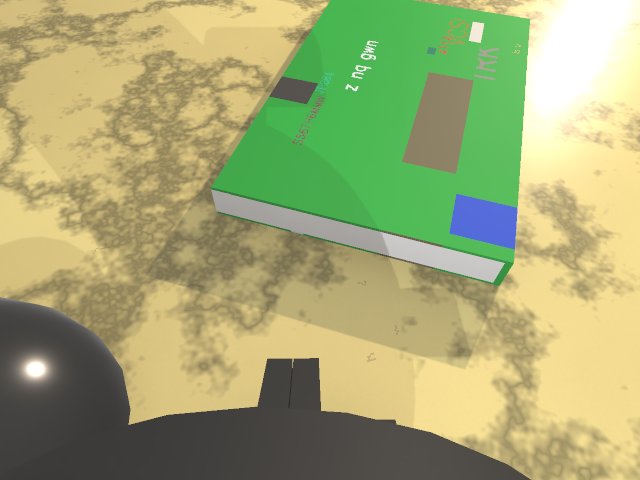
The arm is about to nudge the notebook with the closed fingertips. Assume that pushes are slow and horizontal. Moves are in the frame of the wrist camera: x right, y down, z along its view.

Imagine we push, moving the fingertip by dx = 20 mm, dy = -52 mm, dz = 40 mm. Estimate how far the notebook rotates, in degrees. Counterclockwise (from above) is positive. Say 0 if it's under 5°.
0

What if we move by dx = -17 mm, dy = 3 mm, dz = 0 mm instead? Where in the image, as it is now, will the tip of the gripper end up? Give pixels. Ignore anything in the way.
[218, 413]

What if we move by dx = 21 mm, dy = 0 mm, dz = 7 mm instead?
[379, 390]

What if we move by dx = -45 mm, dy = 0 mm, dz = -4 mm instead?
[89, 405]
